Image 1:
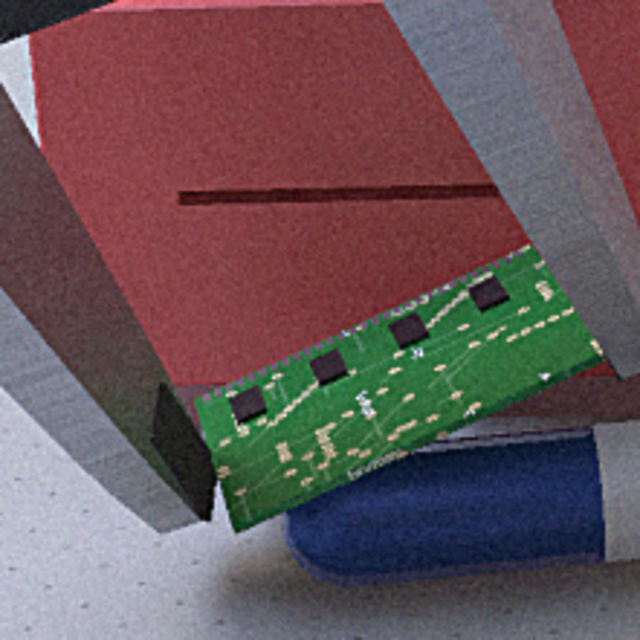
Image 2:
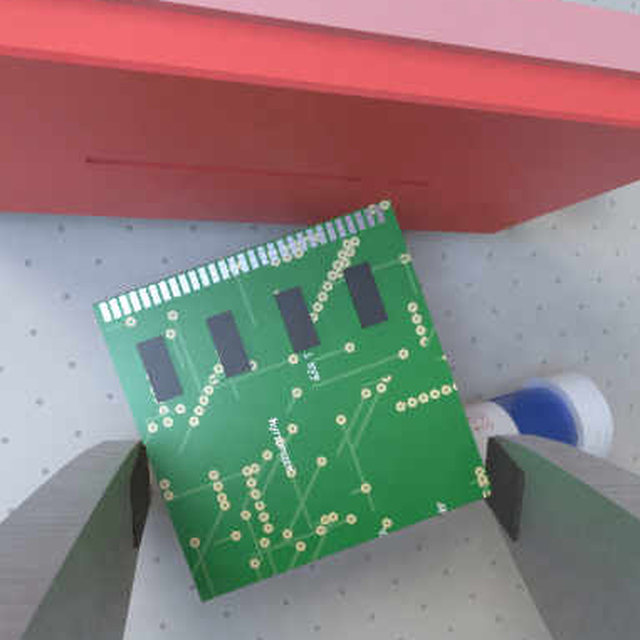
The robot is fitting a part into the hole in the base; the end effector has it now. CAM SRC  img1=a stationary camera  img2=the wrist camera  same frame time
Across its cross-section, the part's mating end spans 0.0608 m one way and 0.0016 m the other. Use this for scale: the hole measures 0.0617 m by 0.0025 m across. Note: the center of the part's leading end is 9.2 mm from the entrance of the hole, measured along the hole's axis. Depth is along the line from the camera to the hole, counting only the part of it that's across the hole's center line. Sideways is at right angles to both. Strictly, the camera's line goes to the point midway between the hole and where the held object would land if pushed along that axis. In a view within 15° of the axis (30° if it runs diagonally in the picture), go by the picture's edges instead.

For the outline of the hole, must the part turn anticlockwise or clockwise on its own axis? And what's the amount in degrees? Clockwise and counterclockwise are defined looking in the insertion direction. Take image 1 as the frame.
Clockwise, 19°

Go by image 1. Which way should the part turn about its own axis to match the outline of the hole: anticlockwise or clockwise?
Clockwise

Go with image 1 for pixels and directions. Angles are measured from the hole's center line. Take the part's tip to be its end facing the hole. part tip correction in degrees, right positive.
14

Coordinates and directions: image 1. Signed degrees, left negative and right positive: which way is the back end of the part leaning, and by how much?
+14°

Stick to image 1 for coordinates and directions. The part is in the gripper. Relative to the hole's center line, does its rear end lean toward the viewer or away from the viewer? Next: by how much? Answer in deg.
Toward, 11°

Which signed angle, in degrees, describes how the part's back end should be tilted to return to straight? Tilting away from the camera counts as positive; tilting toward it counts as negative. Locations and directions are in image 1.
+11°

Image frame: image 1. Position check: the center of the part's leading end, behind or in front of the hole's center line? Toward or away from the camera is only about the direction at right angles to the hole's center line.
Behind

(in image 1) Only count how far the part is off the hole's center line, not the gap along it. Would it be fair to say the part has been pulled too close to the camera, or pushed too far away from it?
pushed
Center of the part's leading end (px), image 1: [365, 325]
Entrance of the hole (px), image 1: [361, 194]
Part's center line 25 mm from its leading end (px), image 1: [388, 368]
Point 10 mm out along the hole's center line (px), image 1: [351, 212]
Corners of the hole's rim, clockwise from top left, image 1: [178, 191], [544, 182], [545, 196], [179, 205]
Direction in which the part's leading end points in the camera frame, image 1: [-0.25, -0.21, 0.94]
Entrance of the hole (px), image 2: [272, 173]
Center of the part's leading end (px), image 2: [241, 251]
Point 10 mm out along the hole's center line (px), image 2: [275, 232]
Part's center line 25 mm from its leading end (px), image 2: [285, 373]
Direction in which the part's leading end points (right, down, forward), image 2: [-0.34, -0.94, -0.03]
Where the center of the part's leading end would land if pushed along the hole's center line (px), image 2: [239, 204]
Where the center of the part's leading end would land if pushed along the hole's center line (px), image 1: [374, 306]
